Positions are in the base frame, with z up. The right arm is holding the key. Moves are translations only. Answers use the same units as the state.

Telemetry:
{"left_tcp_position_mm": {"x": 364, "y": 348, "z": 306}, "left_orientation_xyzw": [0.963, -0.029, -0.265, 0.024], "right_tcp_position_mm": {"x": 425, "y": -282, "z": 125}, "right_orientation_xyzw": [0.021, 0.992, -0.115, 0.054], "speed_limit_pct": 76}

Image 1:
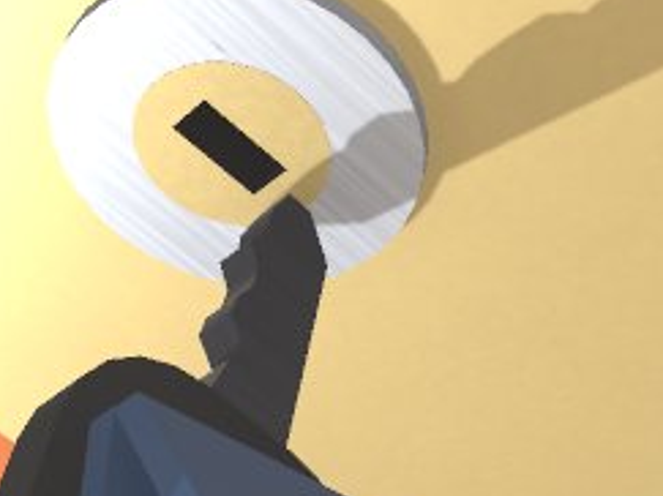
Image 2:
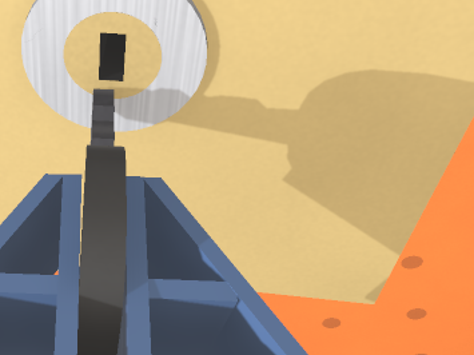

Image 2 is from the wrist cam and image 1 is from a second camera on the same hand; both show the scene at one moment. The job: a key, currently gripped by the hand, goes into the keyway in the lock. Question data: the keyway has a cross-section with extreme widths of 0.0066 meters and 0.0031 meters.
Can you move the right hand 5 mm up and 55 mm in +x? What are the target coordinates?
{"x": 480, "y": -282, "z": 130}
